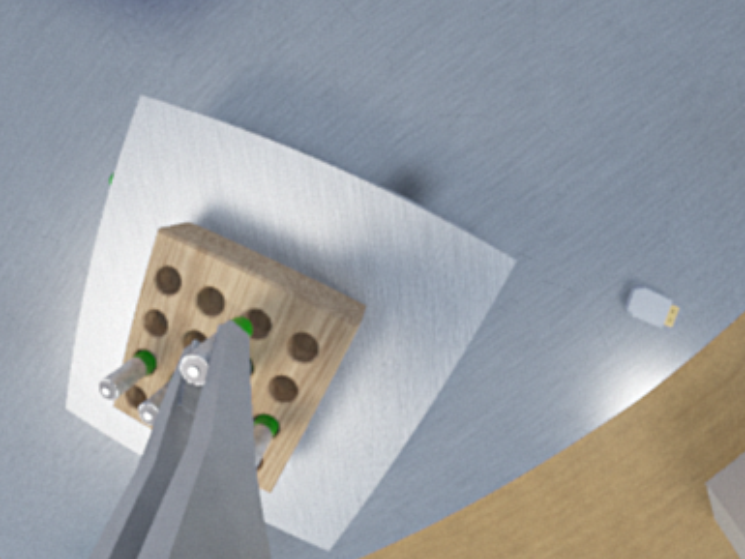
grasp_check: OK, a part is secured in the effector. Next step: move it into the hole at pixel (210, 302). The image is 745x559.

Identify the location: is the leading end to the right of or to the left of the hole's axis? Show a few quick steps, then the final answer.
Leading end at [240, 327], hole at [210, 302]
Gap along the axis ≈ 3.5 mm
Pushed straight in, it lands at [243, 325]
Its miss has a component of 32.4 px to the right
Scale that way ≈ 2.22 px/mm
Offset = 32.4 / 2.22 = 14.6 mm
=> right

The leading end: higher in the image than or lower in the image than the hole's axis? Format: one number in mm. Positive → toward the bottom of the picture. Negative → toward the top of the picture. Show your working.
Leading end at [240, 327], hole at [210, 302]
Gap along the axis ≈ 3.5 mm
Pushed straight in, it lands at [243, 325]
Its miss has a component of 21.6 px toward the bottom of the picture
Scale that way ≈ 2.31 px/mm
Offset = 21.6 / 2.31 = 9.4 mm
=> 9.4
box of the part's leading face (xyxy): [229, 316, 252, 339]
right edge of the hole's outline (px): [224, 302]
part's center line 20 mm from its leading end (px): [222, 344]
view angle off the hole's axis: 29°
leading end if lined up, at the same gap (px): [206, 304]
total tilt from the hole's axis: 1°
